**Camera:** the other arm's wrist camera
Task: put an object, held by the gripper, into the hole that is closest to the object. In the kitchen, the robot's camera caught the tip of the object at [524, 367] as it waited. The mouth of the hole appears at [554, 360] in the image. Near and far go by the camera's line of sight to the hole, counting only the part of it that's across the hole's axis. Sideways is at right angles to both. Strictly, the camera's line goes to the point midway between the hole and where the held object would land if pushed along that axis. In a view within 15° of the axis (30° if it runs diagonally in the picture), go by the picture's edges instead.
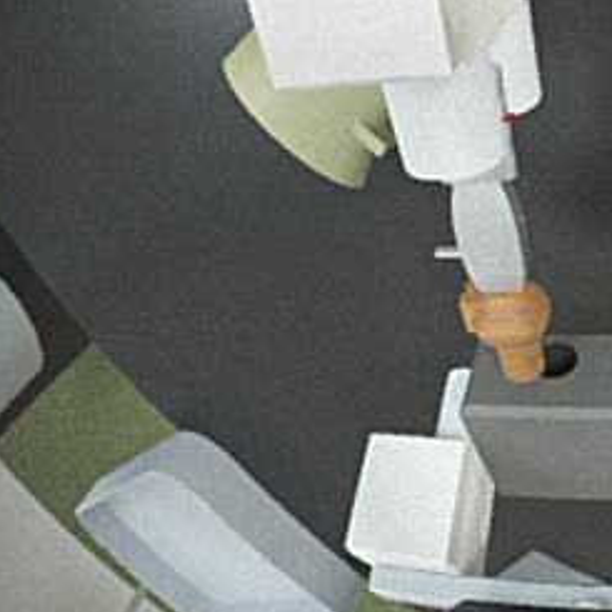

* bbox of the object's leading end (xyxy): [505, 353, 544, 382]
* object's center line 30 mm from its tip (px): [491, 236]
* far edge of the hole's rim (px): [549, 343]
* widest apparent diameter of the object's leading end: 40 px
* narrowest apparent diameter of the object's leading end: 28 px
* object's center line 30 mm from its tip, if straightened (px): [489, 246]
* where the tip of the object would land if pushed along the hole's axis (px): [526, 372]

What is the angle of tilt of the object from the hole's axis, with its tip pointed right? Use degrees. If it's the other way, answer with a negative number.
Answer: -1

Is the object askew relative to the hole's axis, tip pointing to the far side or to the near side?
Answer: near side

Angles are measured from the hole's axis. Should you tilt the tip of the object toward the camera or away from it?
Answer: away

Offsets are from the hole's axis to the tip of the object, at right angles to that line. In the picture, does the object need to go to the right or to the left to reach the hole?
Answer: It needs to go to the right.

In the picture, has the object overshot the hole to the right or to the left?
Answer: It has overshot to the left.
